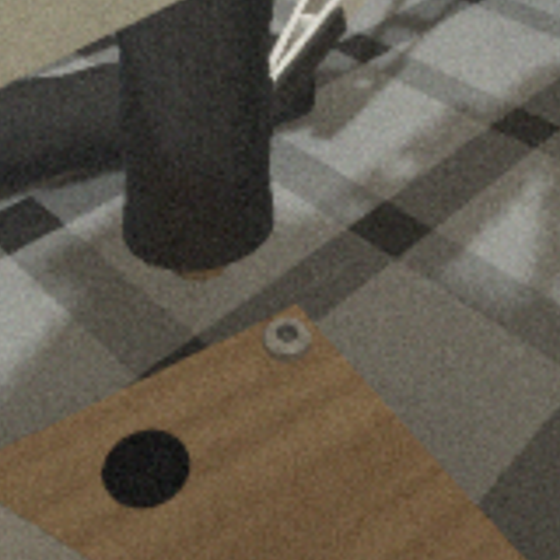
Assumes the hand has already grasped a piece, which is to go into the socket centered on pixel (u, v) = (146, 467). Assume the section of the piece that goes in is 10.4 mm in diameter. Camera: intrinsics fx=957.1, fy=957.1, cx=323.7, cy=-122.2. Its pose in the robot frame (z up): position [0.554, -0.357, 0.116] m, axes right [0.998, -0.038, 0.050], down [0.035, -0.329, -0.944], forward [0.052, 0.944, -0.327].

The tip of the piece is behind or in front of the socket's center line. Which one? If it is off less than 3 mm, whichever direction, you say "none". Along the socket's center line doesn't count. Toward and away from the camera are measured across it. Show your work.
Tip at [200, 260], socket at [146, 467]
Gap along the axis ≈ 18.1 mm
Pushed straight in, it lands at [199, 368]
Its miss has a component of 94.4 px away from the viewer
Scale that way ≈ 6.6 px/mm
Offset = 94.4 / 6.6 = 14.3 mm
So: Behind
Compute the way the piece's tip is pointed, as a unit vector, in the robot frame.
[0.03, -0.05, -1.00]
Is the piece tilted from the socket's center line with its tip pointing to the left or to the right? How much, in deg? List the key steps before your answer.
Tip at [200, 260]
30 mm back along its center line: [195, 51]
If it were straight, that would be at [202, 57]
The difference has a component of 6.5 px to the left
At about 8.33 px/mm, that's 6.5 / 8.33 = 0.8 mm
Its tail end leans asin(0.8 / 30) = 2° that way, so its tip points to the right
So: 2° right
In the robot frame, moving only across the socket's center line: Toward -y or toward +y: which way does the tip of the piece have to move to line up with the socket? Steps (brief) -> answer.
Move to the right ≈ -6.7 mm, along [0.99, 0.11, 0.00]
Move away from the viewer ≈ -14.3 mm, along [-0.11, 0.99, 0.00]
y: -6.7 × 0.11 + -14.3 × 0.99 = -14.9 mm
So: -y
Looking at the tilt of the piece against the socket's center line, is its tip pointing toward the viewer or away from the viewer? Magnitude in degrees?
3° toward
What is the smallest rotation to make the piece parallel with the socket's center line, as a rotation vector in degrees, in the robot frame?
[3, 2, 0]
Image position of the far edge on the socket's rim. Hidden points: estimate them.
[147, 429]
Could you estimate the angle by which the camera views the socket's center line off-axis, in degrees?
40
